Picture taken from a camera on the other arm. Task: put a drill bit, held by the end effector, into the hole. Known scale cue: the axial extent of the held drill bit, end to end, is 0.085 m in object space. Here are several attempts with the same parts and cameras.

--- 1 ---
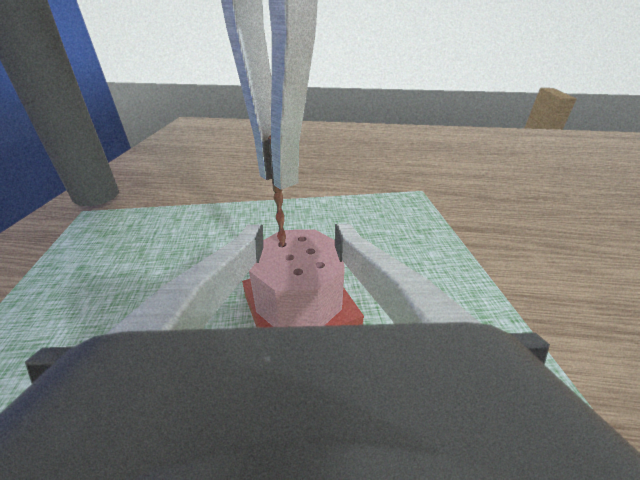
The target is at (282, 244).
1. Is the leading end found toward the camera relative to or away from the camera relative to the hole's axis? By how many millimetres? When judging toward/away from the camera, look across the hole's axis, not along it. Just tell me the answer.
0.0 mm

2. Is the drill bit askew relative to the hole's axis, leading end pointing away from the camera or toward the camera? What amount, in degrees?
0°

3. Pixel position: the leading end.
(282, 244)

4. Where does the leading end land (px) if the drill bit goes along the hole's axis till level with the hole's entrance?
(282, 244)

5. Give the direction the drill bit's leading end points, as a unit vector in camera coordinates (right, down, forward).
[-0.01, 0.80, 0.60]

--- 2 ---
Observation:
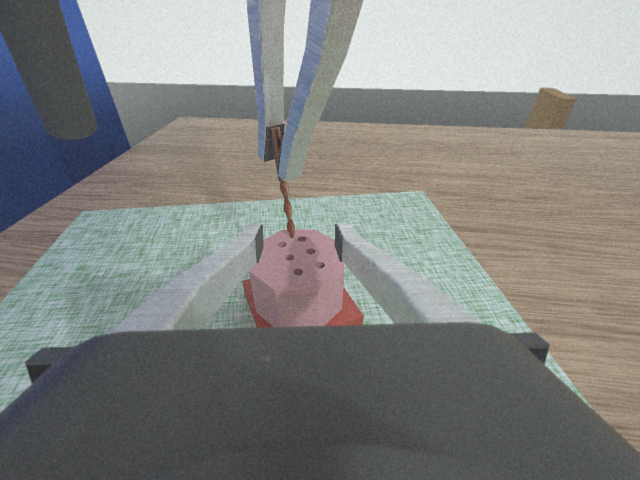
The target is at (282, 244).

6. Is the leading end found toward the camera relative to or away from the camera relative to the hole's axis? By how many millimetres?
7.9 mm away

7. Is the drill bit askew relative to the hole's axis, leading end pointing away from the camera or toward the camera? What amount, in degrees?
6° toward

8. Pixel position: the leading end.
(292, 236)

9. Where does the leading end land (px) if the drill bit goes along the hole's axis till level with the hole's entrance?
(292, 237)

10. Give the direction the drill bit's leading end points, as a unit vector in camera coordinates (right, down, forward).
[0.09, 0.85, 0.51]

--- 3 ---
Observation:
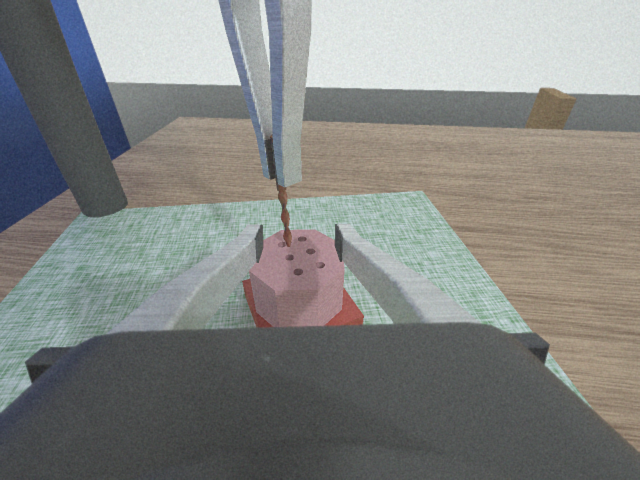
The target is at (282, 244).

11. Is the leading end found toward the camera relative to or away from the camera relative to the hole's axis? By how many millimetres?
1.4 mm toward

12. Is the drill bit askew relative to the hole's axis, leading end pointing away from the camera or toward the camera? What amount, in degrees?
3° toward

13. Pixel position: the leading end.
(288, 244)

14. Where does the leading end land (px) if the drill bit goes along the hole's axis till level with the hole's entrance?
(288, 245)

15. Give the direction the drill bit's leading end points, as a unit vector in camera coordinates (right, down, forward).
[0.04, 0.83, 0.56]

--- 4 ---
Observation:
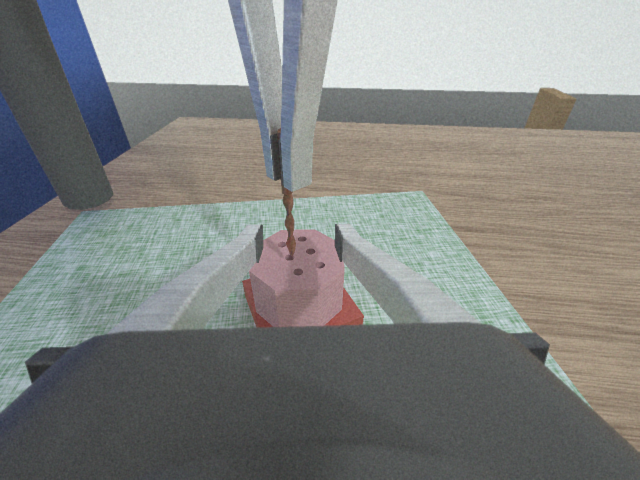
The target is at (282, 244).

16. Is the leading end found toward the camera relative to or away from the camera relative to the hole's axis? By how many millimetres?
26.5 mm toward

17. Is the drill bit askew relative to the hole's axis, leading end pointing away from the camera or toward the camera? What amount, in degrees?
0°

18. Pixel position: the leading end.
(291, 252)

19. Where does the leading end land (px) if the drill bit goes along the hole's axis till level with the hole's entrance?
(292, 266)

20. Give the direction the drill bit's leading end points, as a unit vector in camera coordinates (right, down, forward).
[0.00, 0.80, 0.60]

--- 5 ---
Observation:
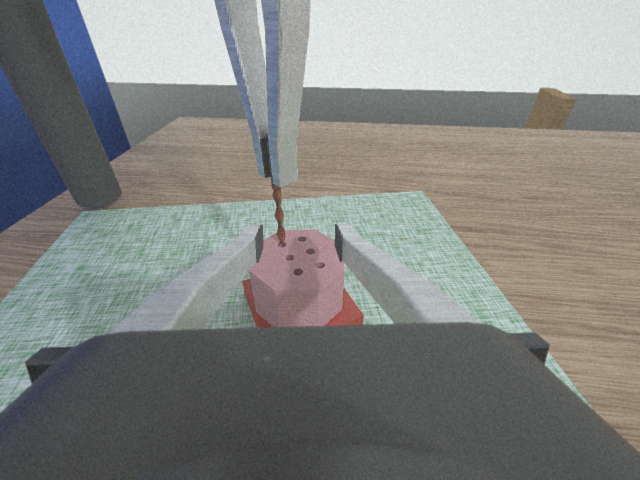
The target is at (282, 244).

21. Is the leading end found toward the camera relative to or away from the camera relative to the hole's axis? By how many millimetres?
0.0 mm

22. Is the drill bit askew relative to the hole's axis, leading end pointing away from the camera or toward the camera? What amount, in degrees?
0°

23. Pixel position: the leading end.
(281, 242)

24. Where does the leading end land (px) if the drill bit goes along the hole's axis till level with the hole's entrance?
(281, 244)

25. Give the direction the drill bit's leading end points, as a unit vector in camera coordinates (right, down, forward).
[0.00, 0.80, 0.60]

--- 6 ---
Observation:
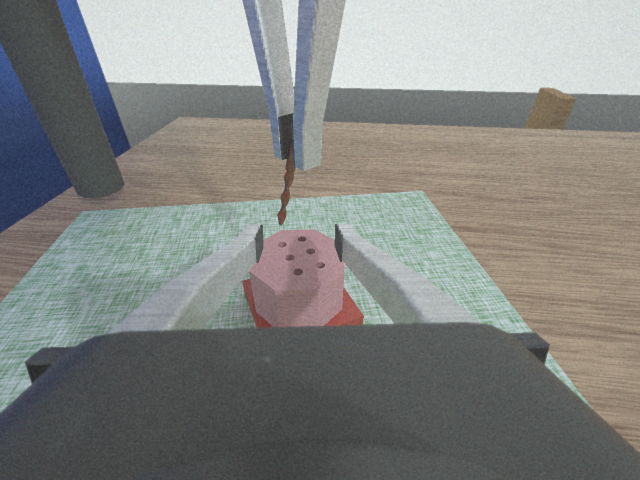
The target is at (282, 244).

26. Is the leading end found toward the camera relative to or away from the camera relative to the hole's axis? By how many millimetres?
3.8 mm away

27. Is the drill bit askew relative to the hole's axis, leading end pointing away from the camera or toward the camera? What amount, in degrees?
8° away

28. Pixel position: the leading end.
(280, 222)

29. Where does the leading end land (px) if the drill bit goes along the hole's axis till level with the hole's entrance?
(282, 241)

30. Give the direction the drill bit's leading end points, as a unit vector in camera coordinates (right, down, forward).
[-0.22, 0.71, 0.67]

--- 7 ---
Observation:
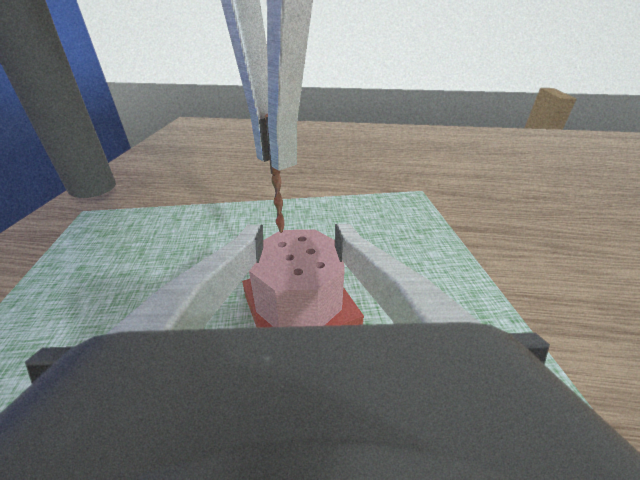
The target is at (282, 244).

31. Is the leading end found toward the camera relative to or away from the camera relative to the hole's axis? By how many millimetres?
0.0 mm

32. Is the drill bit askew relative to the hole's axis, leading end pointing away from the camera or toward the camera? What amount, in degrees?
0°

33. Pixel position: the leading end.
(280, 230)

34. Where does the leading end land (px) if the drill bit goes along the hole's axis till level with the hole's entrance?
(282, 244)

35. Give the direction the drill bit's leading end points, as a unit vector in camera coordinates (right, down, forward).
[0.00, 0.80, 0.60]

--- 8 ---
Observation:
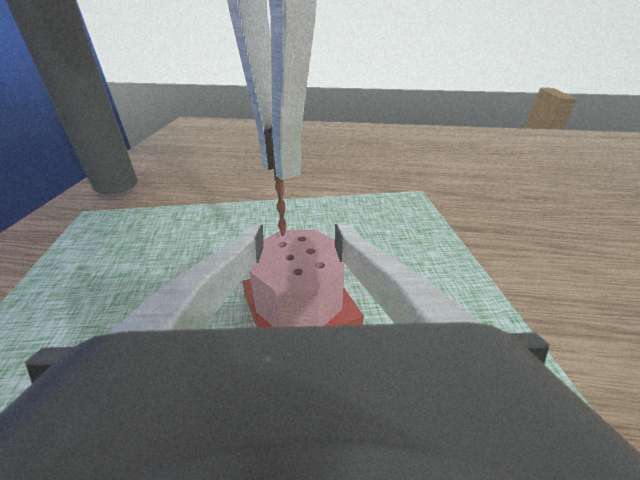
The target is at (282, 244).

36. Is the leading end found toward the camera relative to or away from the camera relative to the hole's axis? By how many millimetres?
5.0 mm away

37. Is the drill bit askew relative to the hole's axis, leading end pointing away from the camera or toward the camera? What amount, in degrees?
3° away

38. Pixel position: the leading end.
(282, 233)

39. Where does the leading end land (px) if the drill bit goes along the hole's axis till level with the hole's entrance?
(283, 240)

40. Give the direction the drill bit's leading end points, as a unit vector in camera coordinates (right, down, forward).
[-0.02, 0.77, 0.64]
